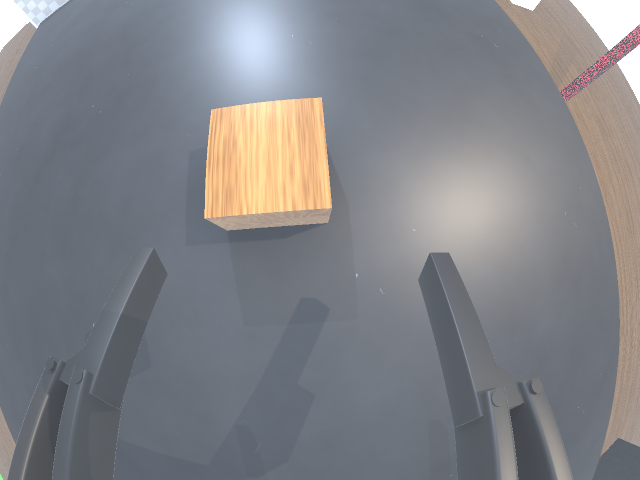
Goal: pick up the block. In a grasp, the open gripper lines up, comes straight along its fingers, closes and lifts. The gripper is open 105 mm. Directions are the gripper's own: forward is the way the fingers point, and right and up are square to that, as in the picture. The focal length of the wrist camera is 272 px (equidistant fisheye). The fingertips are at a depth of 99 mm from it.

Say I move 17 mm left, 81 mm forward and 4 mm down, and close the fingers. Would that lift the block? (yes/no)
yes

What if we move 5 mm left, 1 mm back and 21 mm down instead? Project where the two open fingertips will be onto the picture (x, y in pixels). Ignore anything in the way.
[169, 294] and [399, 302]

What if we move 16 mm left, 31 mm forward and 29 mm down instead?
[176, 256] and [364, 261]

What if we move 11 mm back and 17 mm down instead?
[168, 307] and [416, 315]

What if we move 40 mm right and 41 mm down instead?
[266, 321] and [465, 316]
